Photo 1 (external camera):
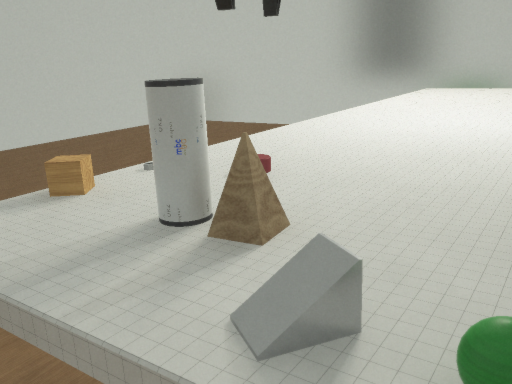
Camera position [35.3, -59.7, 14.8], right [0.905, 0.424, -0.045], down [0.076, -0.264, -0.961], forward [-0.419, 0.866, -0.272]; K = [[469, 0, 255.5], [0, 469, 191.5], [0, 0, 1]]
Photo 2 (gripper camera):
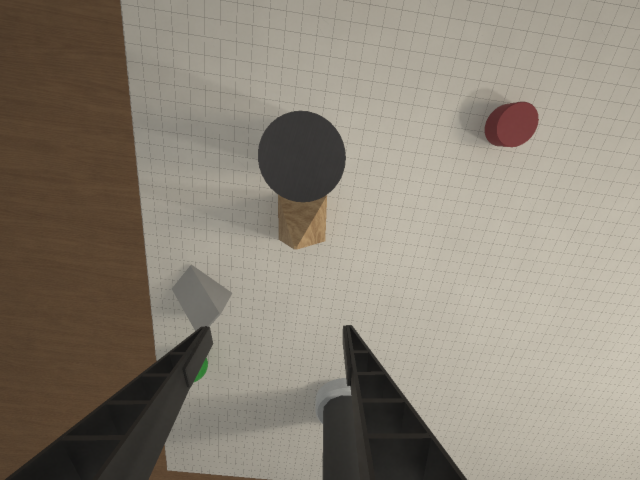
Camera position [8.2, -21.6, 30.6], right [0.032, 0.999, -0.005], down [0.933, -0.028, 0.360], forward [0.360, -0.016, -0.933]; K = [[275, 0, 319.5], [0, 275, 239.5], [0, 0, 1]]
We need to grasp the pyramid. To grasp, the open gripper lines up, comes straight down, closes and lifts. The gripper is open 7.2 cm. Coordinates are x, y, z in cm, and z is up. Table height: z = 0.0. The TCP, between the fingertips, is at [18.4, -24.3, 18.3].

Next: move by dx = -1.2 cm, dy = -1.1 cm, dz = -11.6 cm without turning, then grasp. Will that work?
Yes

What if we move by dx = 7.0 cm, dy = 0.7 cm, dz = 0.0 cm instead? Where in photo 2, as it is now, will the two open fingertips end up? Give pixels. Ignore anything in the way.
[242, 423] and [354, 422]

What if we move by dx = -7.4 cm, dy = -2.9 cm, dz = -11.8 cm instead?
[214, 172] and [298, 170]

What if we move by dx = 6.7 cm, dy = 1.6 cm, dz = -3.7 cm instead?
[266, 371] and [360, 371]

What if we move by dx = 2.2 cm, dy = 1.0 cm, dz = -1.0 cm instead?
[240, 352] and [358, 351]

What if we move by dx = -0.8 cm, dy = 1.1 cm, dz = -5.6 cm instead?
[253, 273] and [351, 272]

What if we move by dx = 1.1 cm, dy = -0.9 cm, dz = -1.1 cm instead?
[207, 336] and [327, 335]

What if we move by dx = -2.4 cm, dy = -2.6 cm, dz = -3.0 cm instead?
[181, 272] and [296, 271]

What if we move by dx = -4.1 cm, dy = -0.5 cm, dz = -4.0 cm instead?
[216, 240] and [330, 238]
